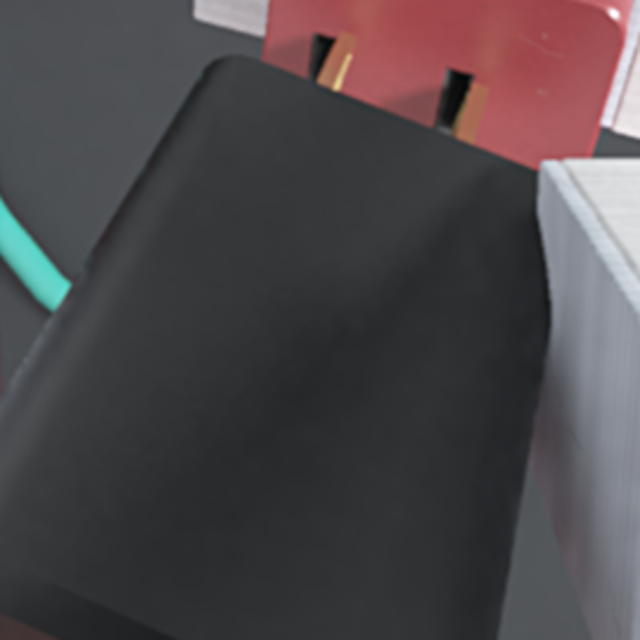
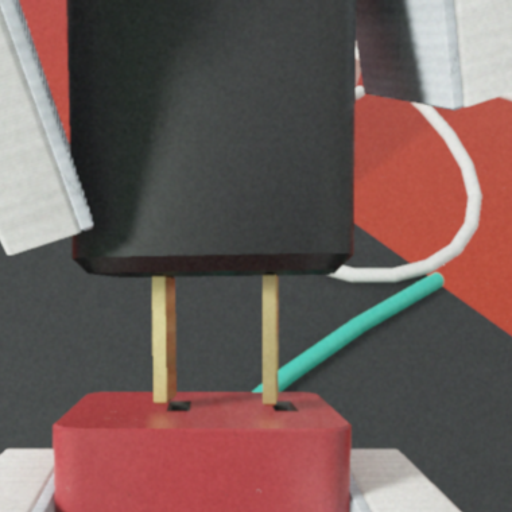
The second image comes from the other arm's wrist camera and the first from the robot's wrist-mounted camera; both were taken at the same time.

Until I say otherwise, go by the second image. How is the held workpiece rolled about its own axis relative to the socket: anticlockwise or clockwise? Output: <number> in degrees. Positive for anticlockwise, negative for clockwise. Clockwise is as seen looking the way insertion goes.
-9
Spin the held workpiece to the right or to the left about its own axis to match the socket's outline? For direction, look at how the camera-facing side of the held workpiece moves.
right
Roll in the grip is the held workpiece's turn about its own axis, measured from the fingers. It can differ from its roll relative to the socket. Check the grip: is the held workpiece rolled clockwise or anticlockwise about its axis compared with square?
clockwise
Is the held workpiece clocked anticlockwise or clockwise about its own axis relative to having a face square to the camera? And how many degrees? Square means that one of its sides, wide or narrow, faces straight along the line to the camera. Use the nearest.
clockwise, 7 degrees
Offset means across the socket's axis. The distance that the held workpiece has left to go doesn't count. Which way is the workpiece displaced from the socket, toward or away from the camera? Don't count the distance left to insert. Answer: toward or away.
toward
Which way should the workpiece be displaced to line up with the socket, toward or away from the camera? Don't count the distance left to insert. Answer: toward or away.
away
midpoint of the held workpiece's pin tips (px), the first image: (405, 82)
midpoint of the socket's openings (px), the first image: (387, 85)
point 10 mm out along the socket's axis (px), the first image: (360, 149)
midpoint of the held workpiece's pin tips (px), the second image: (217, 402)
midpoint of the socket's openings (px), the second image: (231, 406)
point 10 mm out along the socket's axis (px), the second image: (231, 324)
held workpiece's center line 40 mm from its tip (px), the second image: (215, 57)
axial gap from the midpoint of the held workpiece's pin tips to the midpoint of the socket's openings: 0.7 mm
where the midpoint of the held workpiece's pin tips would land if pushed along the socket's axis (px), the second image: (217, 408)
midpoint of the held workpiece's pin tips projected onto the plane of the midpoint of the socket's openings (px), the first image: (407, 78)
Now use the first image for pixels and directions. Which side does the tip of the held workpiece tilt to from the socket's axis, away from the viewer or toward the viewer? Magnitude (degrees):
toward, 1 degree
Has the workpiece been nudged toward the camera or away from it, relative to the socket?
Toward it
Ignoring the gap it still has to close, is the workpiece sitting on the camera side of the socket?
Yes
